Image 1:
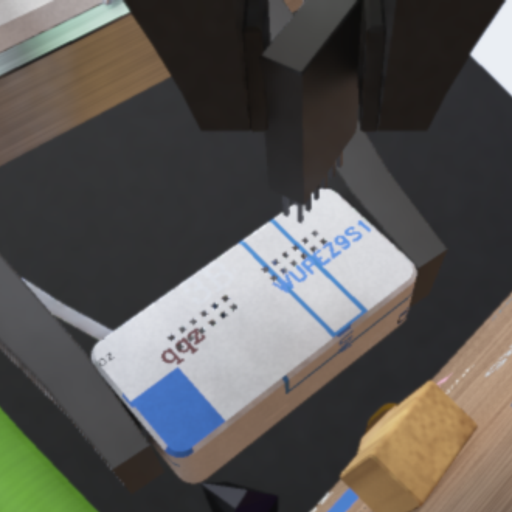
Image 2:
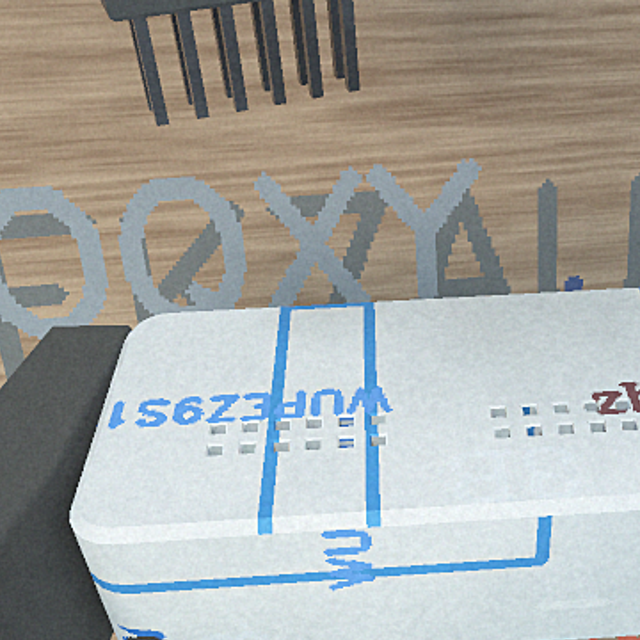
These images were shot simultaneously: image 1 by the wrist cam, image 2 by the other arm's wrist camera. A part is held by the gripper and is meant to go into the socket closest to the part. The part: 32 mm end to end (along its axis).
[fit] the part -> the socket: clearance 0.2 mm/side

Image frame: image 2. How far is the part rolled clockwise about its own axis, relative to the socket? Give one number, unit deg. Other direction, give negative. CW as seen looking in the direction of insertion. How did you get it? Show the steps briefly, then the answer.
Across its tip, its midline runs from [152, 116] to [352, 82]
Matched to the socket, that would run from [152, 103] to [357, 94]
So it's rolled about 19° anticlockwise
Final answer: -19

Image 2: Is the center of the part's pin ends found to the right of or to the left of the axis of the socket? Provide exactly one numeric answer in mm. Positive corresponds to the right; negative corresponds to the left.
0.7

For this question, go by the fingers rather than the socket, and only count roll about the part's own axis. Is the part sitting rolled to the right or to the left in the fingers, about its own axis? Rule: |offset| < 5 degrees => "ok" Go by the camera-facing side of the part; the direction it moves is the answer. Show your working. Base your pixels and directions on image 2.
Across its tip, its midline runs from [152, 116] to [352, 82]
Square in the fingers, that would run from [176, 133] to [324, 68]
So it's rolled about 30° to the left
Final answer: Left

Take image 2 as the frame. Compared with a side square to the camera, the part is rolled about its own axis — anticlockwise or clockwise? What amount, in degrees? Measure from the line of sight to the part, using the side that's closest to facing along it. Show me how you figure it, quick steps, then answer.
Across its tip, its midline runs from [152, 116] to [352, 82]
Square to the camera, that would run from [150, 108] to [356, 89]
So it's rolled about 11° anticlockwise
Final answer: 11 degrees anticlockwise

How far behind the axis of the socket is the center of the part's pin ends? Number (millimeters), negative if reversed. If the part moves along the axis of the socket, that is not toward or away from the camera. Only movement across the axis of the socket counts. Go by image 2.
5.3

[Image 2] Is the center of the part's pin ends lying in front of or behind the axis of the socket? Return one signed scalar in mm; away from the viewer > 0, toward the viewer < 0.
5.3

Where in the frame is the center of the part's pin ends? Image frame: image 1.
[313, 189]

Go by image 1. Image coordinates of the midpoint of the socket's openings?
[294, 255]

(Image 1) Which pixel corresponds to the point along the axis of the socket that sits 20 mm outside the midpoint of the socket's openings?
[292, 188]

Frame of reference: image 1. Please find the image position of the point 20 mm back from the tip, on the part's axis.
[313, 95]

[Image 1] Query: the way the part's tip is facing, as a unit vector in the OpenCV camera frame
[0.01, 0.40, 0.92]

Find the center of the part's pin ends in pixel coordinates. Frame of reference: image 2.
[255, 98]

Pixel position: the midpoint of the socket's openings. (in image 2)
[297, 433]

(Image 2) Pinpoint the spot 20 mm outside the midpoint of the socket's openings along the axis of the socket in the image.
[260, 202]

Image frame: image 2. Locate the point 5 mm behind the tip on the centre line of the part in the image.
[243, 19]

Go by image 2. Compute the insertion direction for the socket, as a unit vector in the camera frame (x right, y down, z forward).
[0.01, 0.75, 0.66]

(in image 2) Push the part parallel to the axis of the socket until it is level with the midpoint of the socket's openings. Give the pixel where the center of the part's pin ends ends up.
[300, 391]

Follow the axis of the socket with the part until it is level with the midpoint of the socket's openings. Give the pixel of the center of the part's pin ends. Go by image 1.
[313, 273]
